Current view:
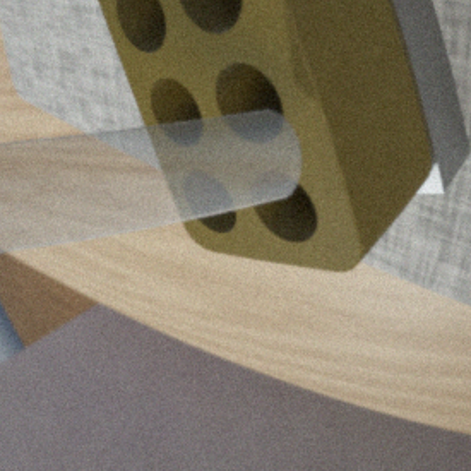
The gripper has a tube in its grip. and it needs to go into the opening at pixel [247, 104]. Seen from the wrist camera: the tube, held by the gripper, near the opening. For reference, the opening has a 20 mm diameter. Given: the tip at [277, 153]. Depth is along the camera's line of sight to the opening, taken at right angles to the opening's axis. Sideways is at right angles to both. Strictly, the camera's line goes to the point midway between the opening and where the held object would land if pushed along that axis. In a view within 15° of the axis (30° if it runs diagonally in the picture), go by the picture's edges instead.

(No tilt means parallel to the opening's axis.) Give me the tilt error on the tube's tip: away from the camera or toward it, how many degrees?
Toward the camera, 7.1°

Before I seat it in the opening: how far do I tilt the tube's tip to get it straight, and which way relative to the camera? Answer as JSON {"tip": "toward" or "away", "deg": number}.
{"tip": "away", "deg": 7.1}

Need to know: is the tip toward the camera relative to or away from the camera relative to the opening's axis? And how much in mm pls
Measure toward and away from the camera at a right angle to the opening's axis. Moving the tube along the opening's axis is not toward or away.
toward, 14 mm

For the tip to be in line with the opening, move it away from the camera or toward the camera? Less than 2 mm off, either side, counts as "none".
away
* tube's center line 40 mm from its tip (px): [69, 188]
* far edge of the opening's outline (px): [225, 121]
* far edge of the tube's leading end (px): [258, 165]
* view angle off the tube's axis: 55.6 degrees
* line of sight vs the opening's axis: 47.2 degrees
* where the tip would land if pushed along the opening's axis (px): [314, 125]
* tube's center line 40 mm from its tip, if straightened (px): [111, 267]
